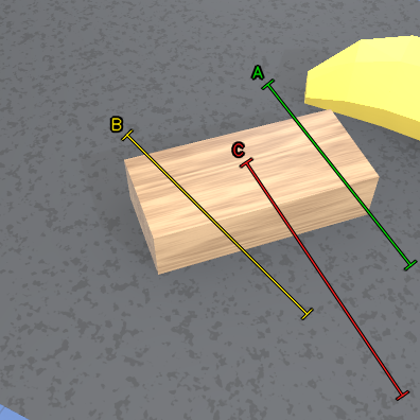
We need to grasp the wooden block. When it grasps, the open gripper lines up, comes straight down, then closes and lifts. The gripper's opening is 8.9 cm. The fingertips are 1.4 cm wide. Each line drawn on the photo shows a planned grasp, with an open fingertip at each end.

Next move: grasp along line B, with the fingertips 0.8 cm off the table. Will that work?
Yes.
